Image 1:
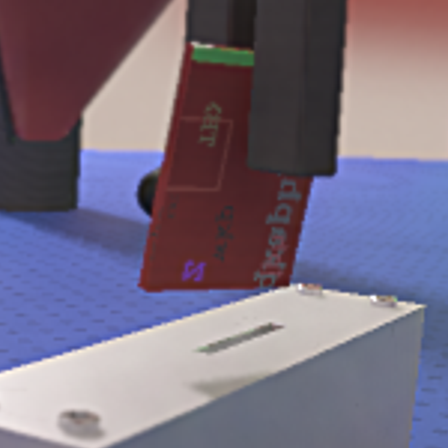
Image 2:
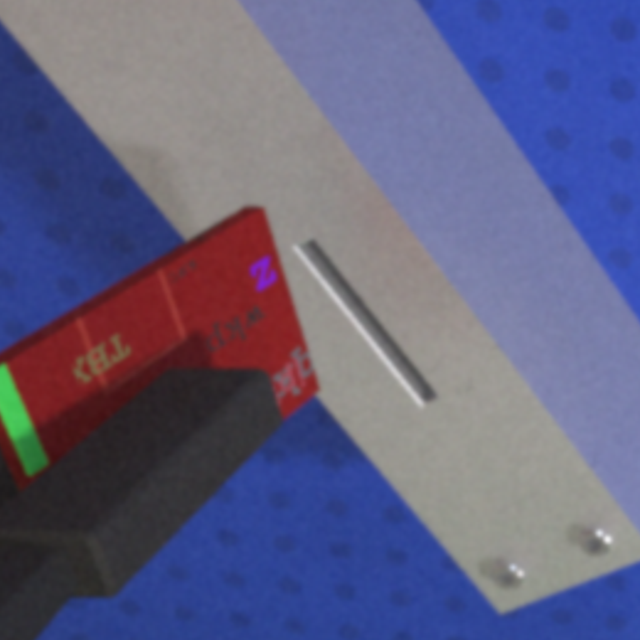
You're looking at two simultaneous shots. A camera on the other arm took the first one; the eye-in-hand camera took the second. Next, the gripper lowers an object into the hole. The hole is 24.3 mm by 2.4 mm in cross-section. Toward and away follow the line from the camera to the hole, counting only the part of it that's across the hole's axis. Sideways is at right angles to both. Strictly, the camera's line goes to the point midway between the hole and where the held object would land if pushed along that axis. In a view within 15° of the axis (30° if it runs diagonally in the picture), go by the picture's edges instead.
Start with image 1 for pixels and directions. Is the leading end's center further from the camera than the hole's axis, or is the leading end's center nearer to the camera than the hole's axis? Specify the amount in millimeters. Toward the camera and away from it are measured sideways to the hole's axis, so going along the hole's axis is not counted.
nearer, 7.6 mm
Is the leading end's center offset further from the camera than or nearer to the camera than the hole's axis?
nearer
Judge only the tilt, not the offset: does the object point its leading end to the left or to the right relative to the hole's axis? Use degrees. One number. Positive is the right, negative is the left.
-8
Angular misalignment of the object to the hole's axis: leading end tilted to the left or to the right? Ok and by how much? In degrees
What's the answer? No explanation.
left, 8°
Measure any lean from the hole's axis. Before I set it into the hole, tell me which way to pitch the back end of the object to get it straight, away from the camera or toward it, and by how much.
Away from the camera by 7°
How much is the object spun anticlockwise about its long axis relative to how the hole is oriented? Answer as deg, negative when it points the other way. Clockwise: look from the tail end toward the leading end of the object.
-25
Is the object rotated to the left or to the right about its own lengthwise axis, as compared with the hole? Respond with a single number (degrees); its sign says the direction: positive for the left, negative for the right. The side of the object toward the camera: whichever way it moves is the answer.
+25
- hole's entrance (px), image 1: (243, 337)
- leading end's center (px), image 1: (215, 287)
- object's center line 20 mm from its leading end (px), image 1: (246, 142)
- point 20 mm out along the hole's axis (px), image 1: (254, 195)
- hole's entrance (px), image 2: (368, 324)
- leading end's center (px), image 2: (286, 299)
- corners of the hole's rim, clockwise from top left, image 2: (295, 247), (312, 239), (438, 398), (422, 404)
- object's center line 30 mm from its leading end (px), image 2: (44, 470)
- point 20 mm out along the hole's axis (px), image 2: (272, 422)
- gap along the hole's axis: 8.1 mm
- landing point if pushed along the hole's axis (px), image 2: (325, 265)
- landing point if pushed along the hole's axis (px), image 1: (211, 347)
